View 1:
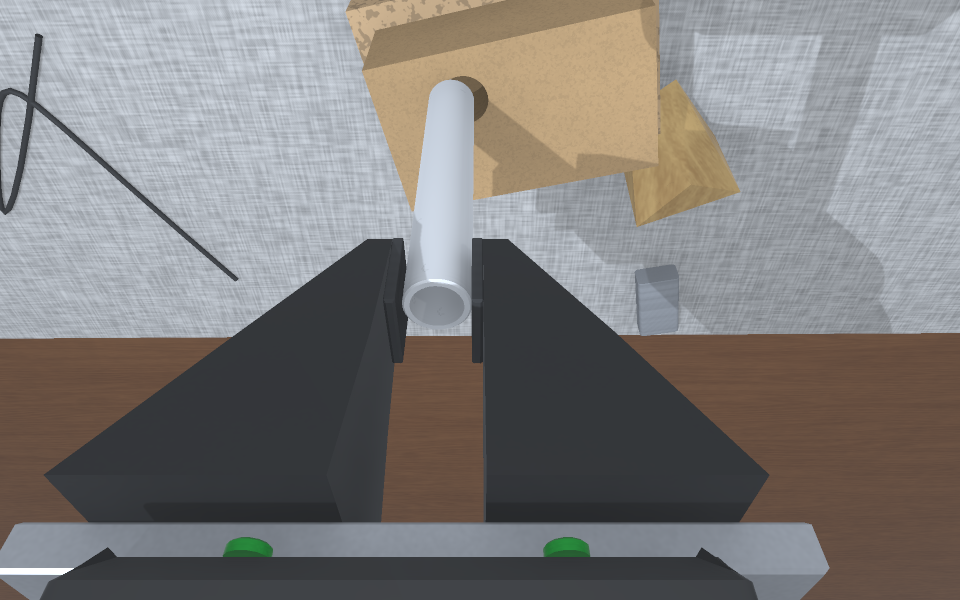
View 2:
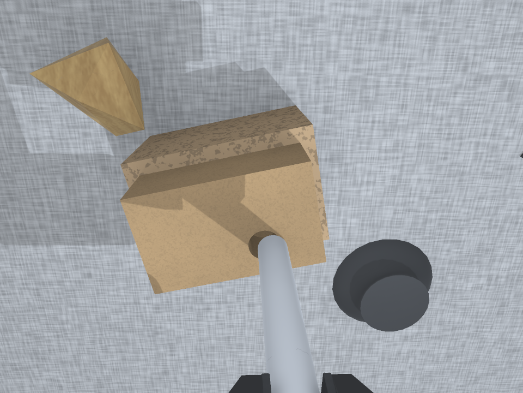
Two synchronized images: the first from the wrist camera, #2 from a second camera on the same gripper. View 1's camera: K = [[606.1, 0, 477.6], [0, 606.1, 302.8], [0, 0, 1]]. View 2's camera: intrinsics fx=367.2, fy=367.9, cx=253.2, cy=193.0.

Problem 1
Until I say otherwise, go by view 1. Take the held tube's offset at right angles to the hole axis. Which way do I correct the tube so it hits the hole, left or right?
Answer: right

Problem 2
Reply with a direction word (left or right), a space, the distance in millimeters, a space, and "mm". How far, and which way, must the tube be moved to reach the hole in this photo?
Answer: right 3 mm
